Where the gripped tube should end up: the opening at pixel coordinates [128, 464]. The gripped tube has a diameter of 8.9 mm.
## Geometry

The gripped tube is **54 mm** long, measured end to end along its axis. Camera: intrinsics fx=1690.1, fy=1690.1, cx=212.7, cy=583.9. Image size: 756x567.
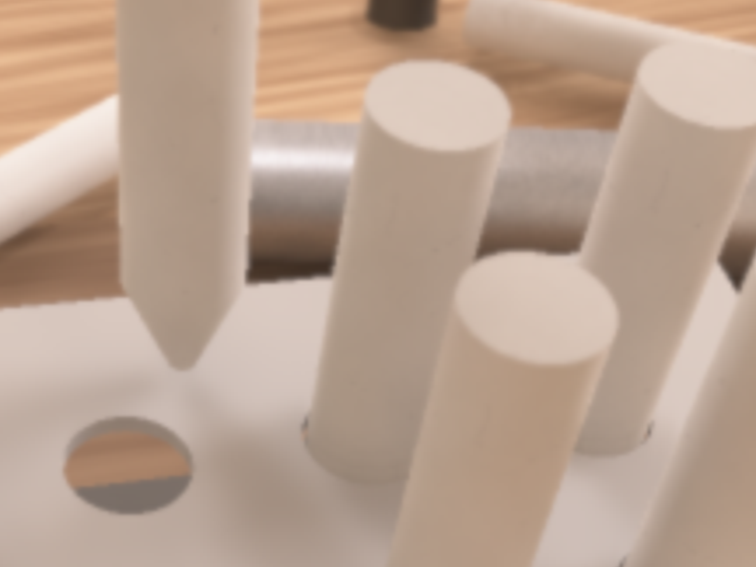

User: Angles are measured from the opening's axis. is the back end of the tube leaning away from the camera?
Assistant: yes
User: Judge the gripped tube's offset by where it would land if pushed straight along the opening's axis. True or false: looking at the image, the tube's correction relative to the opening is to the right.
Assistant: False
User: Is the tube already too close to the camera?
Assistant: No
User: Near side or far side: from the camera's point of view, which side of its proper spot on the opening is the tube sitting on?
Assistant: Far side
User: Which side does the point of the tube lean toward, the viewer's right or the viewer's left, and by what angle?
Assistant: The viewer's right, 3°
